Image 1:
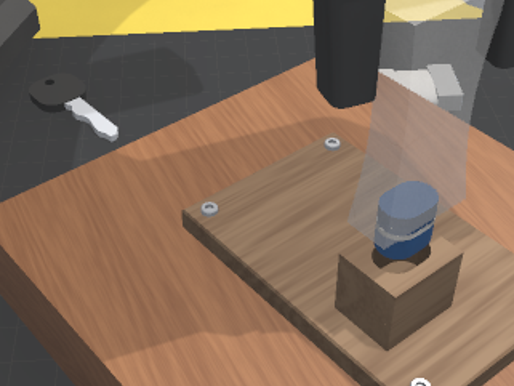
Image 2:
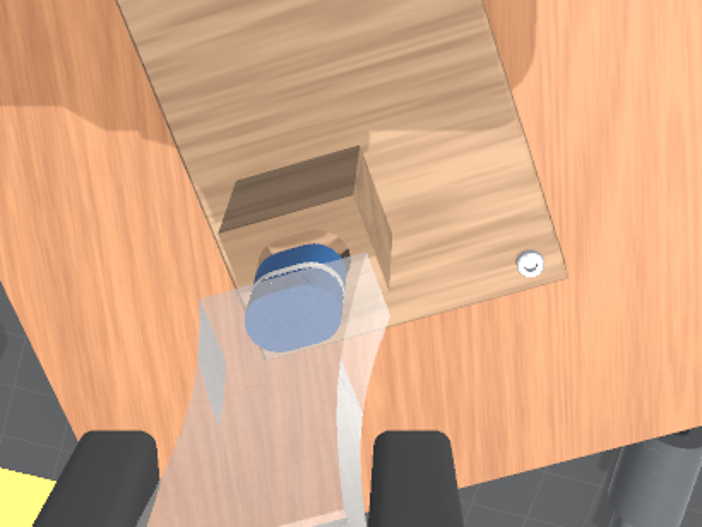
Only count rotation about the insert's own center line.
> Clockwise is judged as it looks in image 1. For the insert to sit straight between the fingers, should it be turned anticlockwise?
No

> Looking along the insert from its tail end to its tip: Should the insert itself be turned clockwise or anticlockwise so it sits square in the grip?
Clockwise
